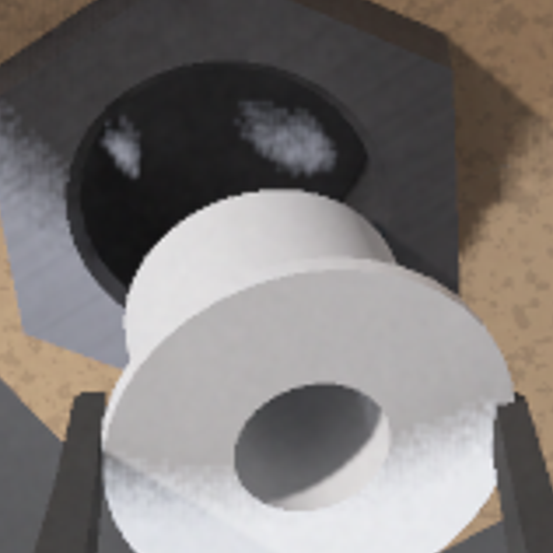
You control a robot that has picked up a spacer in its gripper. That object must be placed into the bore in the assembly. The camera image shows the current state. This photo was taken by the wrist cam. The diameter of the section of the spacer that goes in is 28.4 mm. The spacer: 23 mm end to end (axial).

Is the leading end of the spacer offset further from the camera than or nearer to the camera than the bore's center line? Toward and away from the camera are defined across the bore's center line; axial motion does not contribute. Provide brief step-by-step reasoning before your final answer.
Leading end at (264, 313), bore at (228, 208)
Gap along the axis ≈ 2.8 mm
Pushed straight in, it lands at (264, 297)
Its miss has a component of 89.5 px further from the camera
Scale that way ≈ 8.45 px/mm
Offset = 89.5 / 8.45 = 10.6 mm
Final answer: further
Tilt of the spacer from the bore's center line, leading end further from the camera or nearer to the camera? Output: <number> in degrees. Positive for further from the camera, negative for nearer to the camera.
0
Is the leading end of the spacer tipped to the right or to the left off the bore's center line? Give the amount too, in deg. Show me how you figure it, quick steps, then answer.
Leading end at (264, 313)
20 mm back along its center line: (305, 430)
If it were straight, that would be at (265, 434)
The difference has a component of 41.0 px to the right
At about 10.85 px/mm, that's 41.0 / 10.85 = 3.8 mm
Its rear end leans asin(3.8 / 20) = 11° that way, so its leading end points to the left
Final answer: left, 11°
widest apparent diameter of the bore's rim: 297 px
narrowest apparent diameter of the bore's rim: 256 px
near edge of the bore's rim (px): (228, 73)
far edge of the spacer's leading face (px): (262, 425)
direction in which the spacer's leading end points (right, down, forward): [-0.19, -0.56, 0.81]
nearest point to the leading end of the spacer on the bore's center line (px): (227, 222)
